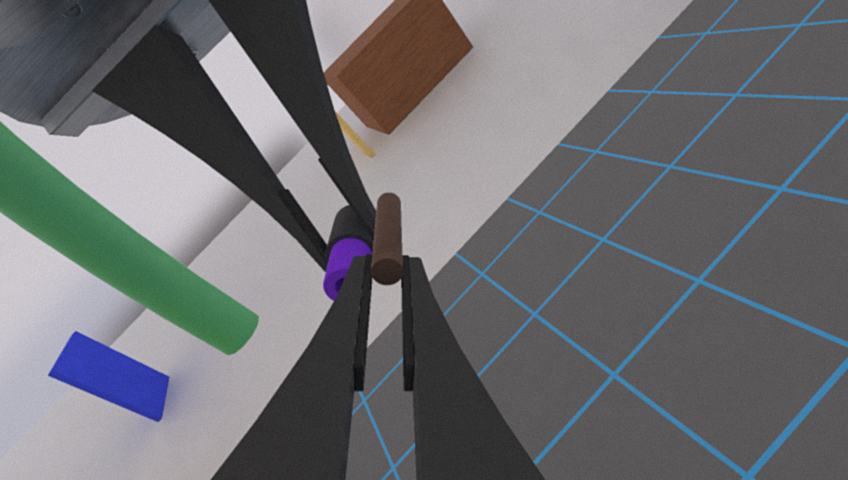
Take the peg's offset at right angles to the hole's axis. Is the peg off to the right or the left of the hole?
It's off to the right.
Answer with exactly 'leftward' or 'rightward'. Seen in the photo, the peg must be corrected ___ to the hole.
leftward
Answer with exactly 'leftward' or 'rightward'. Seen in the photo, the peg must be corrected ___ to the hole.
leftward
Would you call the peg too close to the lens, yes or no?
Yes
